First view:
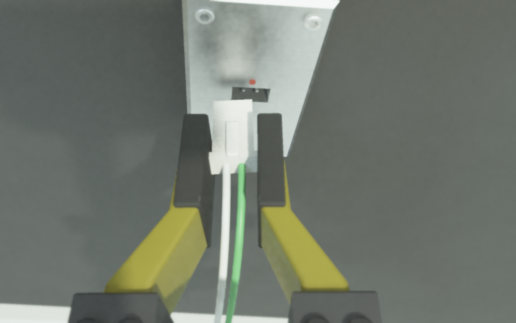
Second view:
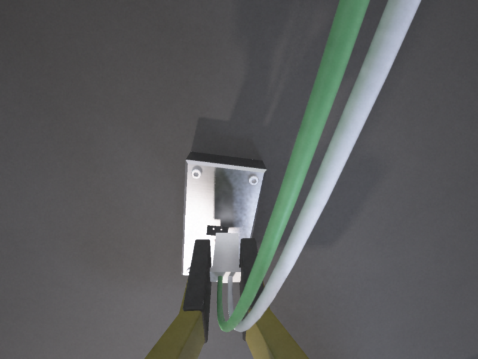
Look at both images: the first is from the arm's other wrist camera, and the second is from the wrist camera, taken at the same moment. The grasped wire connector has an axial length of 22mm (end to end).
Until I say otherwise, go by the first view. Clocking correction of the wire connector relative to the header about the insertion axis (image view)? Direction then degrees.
CW 7 deg
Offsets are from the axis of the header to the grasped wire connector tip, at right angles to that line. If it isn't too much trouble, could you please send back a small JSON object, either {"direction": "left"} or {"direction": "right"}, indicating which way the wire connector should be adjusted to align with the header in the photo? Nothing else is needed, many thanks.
{"direction": "right"}
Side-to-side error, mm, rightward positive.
-5 mm
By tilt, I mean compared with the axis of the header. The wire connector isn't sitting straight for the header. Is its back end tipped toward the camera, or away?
Toward
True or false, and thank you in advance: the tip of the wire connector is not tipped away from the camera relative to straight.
False
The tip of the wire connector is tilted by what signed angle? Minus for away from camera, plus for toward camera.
-8°
